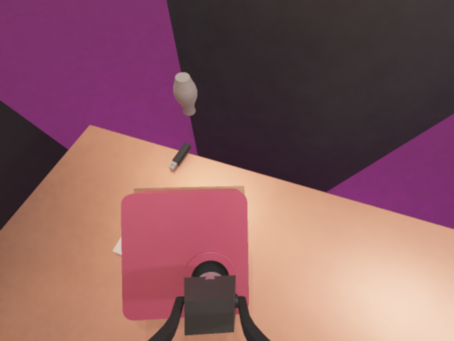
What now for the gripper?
It's lined up and straight, so slide it straight in.
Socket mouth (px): (210, 279)
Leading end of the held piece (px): (210, 288)
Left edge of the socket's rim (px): (192, 279)
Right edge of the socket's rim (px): (228, 280)
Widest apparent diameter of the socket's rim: 37 px
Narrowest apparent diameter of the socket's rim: 36 px
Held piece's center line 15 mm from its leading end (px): (210, 302)
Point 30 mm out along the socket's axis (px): (208, 306)
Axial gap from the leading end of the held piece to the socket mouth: 10.2 mm
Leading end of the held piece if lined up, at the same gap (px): (209, 287)
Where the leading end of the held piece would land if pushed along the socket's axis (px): (211, 280)
